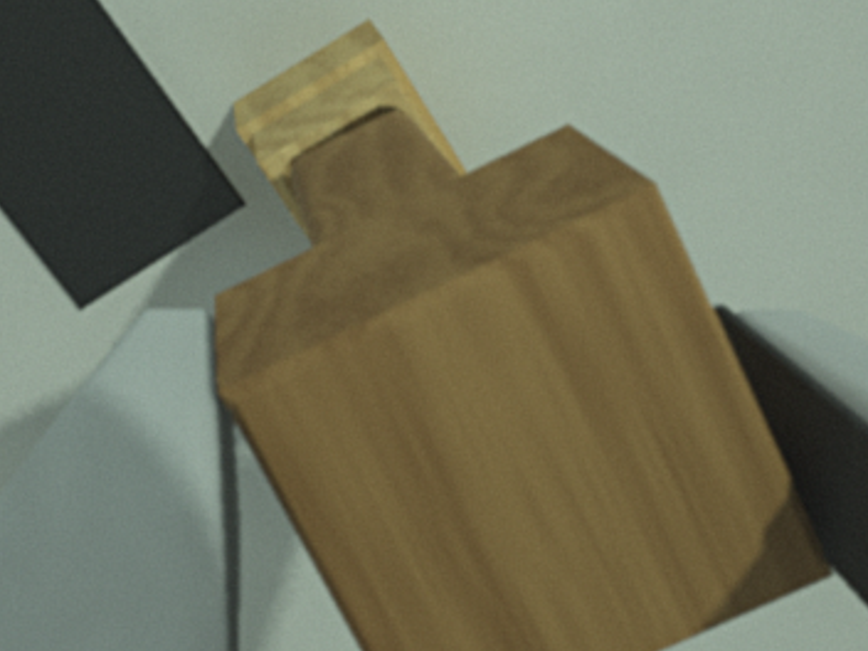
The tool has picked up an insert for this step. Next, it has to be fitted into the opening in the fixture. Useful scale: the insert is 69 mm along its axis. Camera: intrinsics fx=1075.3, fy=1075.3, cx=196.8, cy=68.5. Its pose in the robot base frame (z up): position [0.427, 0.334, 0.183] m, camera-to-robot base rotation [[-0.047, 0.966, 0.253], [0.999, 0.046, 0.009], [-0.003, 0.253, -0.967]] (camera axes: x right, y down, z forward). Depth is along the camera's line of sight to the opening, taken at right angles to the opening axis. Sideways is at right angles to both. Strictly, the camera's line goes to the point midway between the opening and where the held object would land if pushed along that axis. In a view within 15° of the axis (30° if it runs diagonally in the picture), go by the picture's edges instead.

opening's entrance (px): [380, 207]
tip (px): [384, 215]
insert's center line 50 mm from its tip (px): [473, 379]
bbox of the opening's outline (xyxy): [276, 99, 483, 309]
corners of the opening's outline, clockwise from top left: [276, 169], [392, 99], [483, 244], [370, 309]
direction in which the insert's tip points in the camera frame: [0.00, -0.18, 0.98]
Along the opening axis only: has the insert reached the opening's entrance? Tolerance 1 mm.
no
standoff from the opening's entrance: 10 mm
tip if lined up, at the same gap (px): [392, 233]
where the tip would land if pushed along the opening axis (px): [373, 189]
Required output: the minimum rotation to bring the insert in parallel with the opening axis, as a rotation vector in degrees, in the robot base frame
[0, 4, 0]
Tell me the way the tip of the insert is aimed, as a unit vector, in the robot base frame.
[0.07, 0.00, -1.00]
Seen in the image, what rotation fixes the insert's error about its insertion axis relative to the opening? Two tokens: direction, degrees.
anticlockwise 6
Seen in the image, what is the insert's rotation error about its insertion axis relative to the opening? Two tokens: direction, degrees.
clockwise 6
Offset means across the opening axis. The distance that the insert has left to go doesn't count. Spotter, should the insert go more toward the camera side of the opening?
No
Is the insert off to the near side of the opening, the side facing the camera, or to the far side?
near
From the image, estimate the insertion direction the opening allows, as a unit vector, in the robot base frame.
[0.00, 0.00, -1.00]
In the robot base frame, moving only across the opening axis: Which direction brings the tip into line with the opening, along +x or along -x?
+x
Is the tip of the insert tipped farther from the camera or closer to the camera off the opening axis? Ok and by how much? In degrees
farther, 4°
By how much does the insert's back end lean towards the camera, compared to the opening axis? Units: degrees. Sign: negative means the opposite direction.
4
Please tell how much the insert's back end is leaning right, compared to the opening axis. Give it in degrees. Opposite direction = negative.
2
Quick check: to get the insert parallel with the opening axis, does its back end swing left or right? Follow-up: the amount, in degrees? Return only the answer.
left, 2°
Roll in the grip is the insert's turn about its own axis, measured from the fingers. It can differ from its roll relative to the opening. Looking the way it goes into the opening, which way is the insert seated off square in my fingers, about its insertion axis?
Counterclockwise
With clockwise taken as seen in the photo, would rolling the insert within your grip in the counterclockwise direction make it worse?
Yes
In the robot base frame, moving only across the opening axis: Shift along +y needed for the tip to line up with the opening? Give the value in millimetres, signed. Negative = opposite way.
1
